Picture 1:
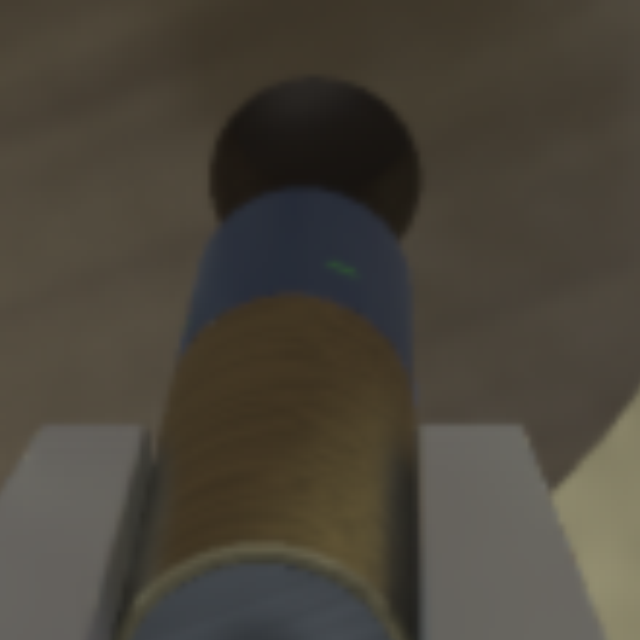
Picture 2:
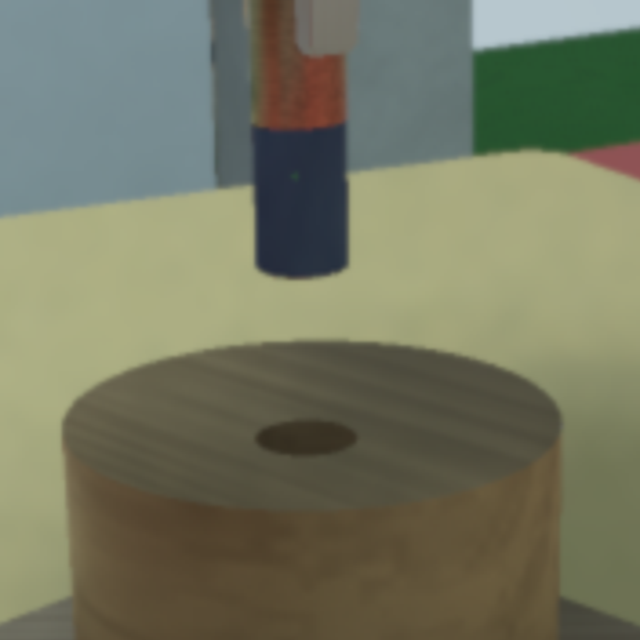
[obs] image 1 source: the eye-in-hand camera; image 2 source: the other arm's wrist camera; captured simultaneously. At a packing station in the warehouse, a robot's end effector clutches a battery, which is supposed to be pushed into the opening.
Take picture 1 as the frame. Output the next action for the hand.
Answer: It's lined up and straight, so guide it straight in.
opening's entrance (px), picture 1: x=315, y=180
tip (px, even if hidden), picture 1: x=303, y=291
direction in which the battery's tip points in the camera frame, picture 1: [0.02, -0.18, 0.98]
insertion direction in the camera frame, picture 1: [0.02, -0.18, 0.98]
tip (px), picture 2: x=302, y=268
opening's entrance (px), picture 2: x=306, y=437
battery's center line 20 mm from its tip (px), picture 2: x=298, y=92
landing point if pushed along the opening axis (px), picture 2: x=306, y=437
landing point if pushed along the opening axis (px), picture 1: x=315, y=180
